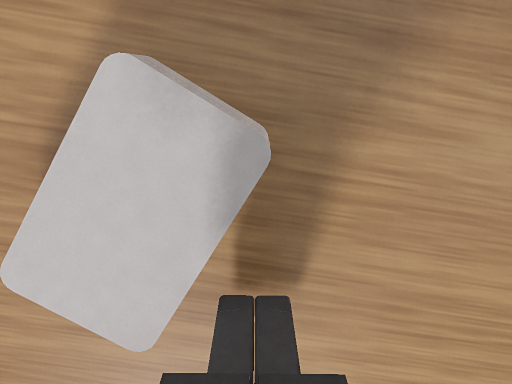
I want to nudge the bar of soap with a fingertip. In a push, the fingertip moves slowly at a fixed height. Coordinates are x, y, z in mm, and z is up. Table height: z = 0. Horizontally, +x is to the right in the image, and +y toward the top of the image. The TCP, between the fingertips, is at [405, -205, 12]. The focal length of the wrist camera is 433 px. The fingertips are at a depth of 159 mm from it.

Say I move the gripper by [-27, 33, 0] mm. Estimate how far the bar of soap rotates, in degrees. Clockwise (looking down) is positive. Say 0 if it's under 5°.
0

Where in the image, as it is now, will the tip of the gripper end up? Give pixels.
[174, 236]

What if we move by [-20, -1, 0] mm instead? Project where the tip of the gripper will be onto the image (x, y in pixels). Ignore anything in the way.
[200, 324]
